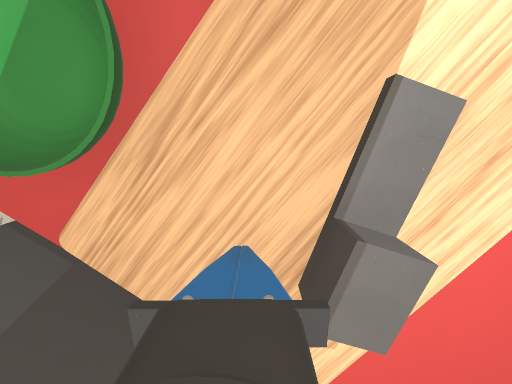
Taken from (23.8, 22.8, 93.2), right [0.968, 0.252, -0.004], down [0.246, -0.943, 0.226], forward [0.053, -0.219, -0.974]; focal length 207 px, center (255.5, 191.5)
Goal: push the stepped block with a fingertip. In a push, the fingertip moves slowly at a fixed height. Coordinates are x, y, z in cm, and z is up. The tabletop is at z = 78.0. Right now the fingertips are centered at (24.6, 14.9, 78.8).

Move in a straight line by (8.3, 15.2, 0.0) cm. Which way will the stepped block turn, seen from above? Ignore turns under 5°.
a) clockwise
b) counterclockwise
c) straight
a
